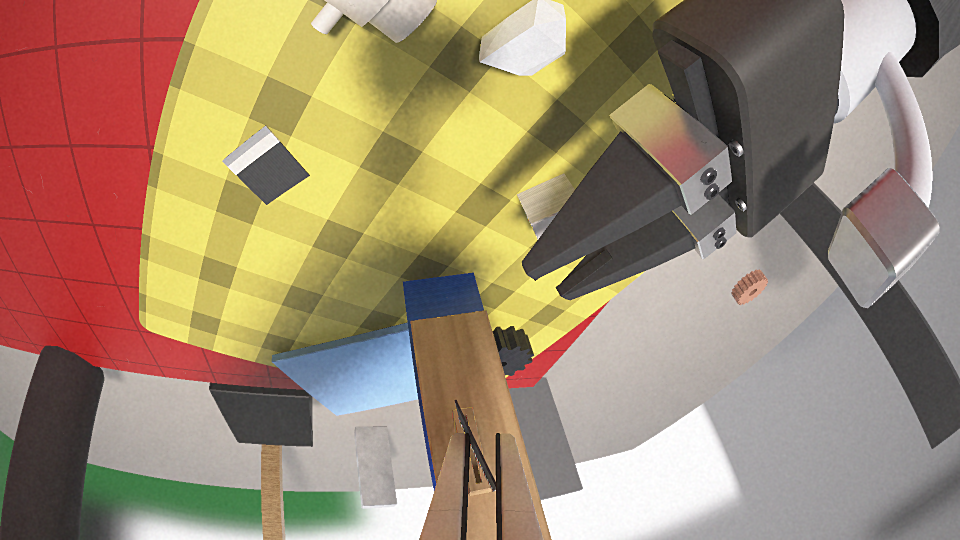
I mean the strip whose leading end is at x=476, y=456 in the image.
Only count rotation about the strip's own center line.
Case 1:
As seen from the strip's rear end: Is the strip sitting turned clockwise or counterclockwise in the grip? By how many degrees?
Counterclockwise, 26°
